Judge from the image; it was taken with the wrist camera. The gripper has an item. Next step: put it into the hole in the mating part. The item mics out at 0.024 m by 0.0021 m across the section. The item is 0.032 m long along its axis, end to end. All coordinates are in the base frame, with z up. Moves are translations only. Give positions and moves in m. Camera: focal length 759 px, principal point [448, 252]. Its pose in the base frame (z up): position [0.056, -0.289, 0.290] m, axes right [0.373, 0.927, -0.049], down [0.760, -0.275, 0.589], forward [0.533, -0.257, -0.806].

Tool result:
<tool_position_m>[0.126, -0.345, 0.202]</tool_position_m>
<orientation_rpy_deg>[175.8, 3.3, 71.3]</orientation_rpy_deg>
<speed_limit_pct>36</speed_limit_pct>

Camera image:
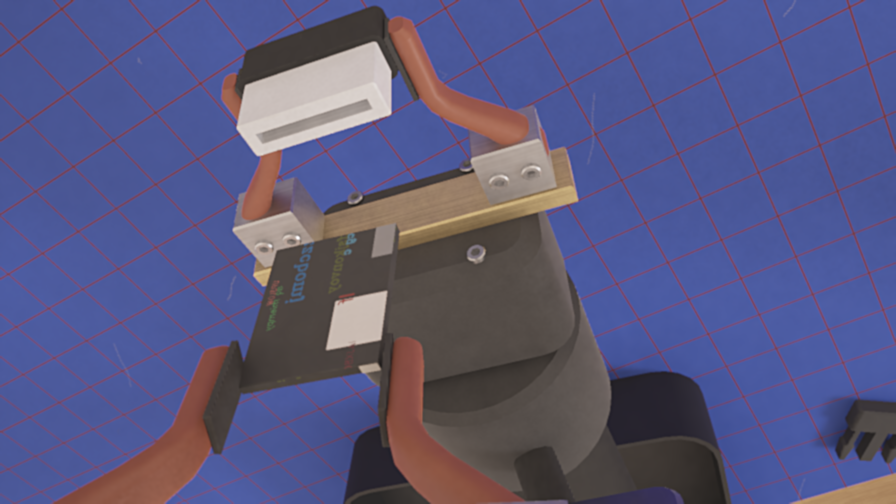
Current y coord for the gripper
-0.345 m
